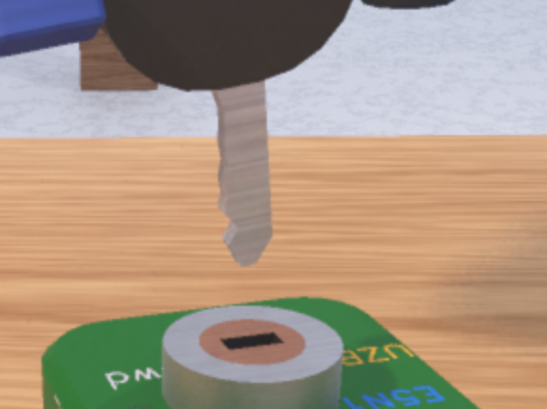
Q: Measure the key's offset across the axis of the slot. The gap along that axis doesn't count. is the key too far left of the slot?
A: yes
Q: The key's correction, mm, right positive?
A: 1 mm
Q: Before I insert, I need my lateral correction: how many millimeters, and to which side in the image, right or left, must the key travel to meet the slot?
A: 1 mm, right
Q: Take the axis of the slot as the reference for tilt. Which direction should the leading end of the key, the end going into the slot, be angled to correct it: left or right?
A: left
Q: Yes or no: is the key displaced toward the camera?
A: No
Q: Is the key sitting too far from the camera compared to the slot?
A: Yes
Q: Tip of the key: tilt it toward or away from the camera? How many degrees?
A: Toward, 5.0°
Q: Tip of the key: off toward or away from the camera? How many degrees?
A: Away, 5.0°
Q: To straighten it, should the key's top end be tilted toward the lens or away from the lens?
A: Away from the lens, 5.0 degrees.
